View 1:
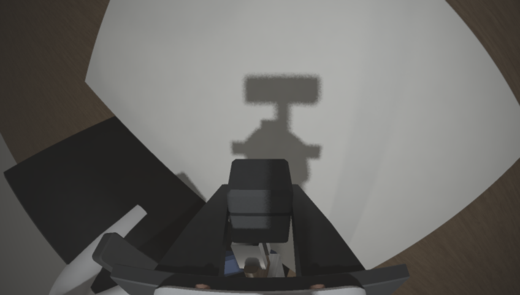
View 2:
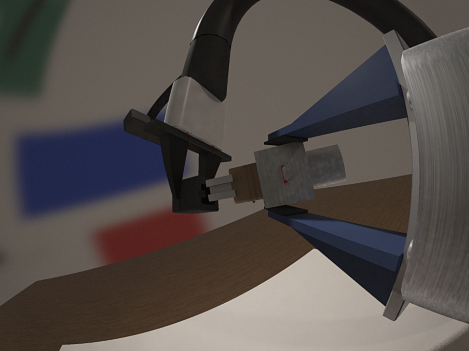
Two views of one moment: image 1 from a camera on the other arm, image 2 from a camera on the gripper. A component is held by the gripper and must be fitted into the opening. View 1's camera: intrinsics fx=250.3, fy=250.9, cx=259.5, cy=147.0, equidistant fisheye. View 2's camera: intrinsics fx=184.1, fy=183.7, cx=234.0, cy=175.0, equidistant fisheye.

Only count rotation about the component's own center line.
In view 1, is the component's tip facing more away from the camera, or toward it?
Toward

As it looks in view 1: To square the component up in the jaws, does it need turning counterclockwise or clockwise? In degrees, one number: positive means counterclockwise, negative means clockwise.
-2.6
